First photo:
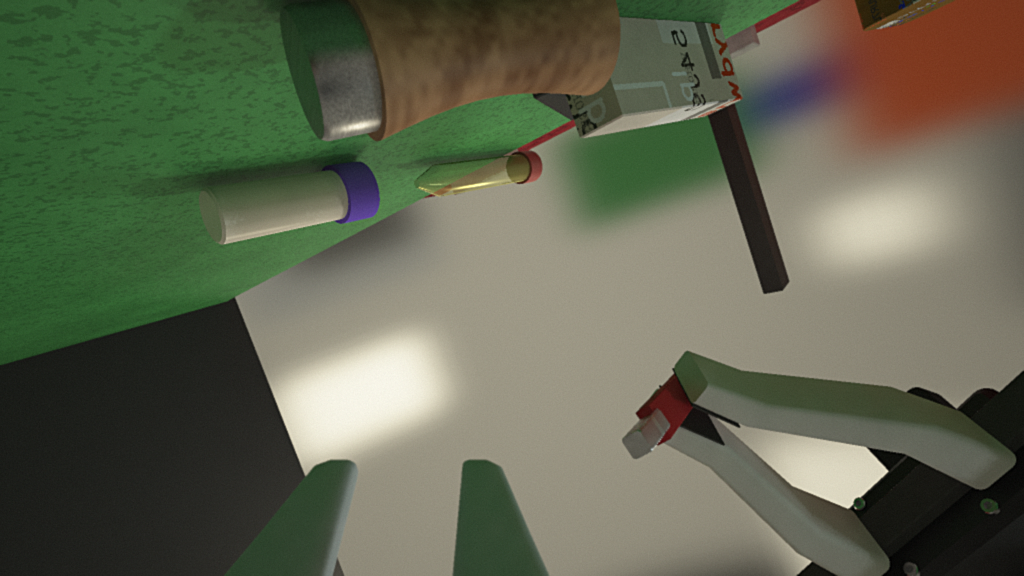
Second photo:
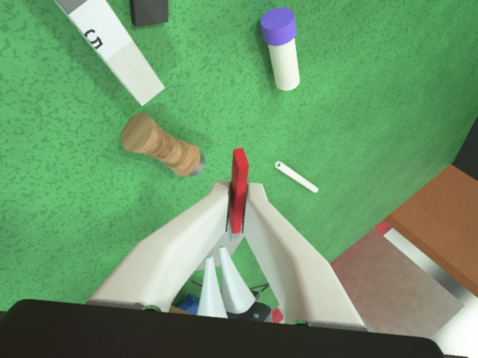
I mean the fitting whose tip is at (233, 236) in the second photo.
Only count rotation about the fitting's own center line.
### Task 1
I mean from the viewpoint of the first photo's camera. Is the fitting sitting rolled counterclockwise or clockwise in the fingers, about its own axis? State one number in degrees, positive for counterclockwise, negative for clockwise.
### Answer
-19

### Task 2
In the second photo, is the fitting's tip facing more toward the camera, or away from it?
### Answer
away

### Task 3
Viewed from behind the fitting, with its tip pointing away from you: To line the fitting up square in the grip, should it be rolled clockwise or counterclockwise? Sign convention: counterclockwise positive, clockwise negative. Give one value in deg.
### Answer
-19

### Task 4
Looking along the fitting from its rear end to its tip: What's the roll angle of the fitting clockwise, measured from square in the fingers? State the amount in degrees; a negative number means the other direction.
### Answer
-19
